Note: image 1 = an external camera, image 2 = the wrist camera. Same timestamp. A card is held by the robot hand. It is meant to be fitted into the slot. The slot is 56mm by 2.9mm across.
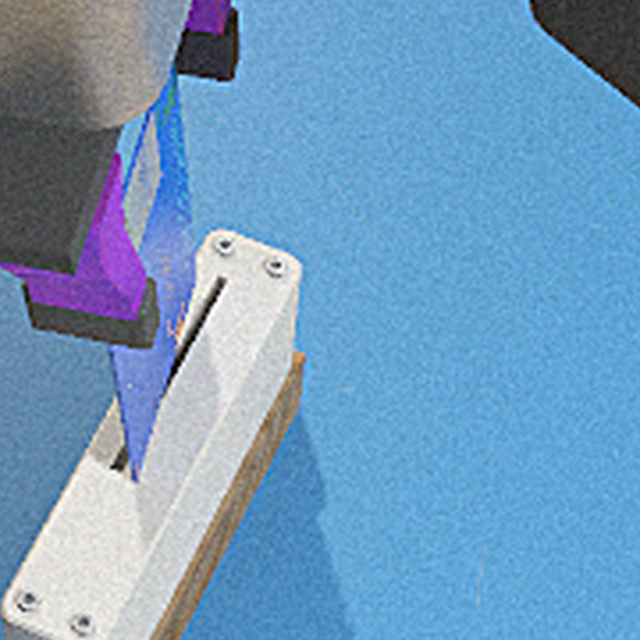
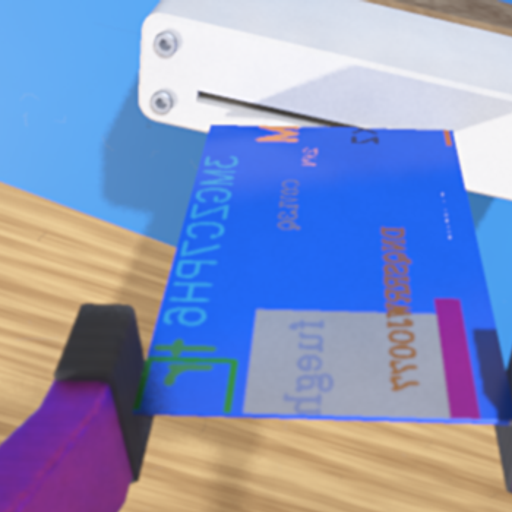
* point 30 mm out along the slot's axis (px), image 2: (309, 187)
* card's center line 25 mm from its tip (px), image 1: (158, 321)
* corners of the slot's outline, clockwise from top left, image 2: (196, 89), (442, 145), (438, 156), (195, 102)

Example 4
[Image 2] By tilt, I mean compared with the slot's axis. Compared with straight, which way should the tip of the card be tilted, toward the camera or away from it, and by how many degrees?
Away from the camera, 3°

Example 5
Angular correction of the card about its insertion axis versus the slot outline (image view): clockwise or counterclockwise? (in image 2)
clockwise

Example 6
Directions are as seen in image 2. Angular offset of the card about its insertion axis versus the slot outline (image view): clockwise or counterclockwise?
counterclockwise
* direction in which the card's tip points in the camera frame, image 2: [0.02, -0.69, 0.73]
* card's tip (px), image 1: (166, 378)
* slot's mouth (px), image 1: (170, 371)
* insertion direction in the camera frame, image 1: [-0.02, 0.46, 0.89]

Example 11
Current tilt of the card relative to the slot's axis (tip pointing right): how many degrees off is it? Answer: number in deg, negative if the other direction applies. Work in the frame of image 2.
-3

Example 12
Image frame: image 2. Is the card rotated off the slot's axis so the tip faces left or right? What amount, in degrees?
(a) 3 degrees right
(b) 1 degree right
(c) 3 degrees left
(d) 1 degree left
c
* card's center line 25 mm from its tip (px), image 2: (330, 188)
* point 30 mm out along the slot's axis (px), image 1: (171, 298)
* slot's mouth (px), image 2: (319, 124)
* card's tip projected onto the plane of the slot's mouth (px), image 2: (332, 125)
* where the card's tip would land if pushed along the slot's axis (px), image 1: (166, 381)
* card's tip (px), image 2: (331, 128)
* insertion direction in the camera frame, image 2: [0.07, -0.64, 0.76]
